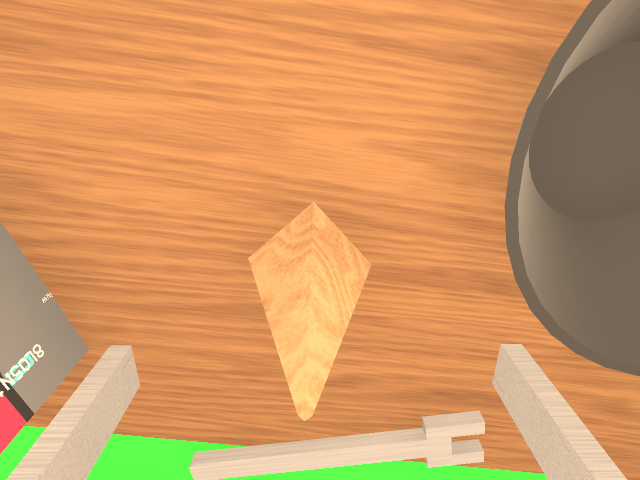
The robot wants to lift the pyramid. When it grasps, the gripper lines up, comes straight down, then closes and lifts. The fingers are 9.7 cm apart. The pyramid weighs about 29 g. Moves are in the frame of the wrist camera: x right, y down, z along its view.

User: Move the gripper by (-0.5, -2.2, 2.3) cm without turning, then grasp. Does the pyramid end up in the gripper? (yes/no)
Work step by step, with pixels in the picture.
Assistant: Open fingertips: (155, 273) and (447, 272)
Their height above the table: 4.4 cm
Way in: clear.
The fingers overlap it by 1.4 cm from their tips.
They meet a corner or a slope.
That's too steep for friction to hold.
Answer: no

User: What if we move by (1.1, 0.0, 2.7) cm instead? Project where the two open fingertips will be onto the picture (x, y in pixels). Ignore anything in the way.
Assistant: (207, 337) and (490, 336)

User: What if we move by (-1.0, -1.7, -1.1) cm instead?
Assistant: (76, 308) and (474, 307)

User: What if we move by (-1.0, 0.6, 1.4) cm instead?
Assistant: (126, 368) and (441, 367)

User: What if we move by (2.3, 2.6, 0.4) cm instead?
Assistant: (225, 451) and (566, 448)
